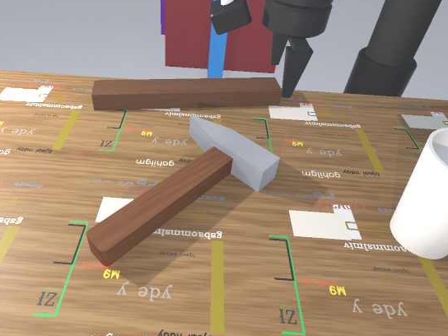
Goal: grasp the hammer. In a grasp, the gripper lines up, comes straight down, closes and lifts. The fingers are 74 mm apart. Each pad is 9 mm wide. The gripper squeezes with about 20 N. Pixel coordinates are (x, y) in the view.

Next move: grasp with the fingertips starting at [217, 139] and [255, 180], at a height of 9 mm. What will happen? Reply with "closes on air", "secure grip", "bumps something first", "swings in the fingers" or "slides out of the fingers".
bumps something first
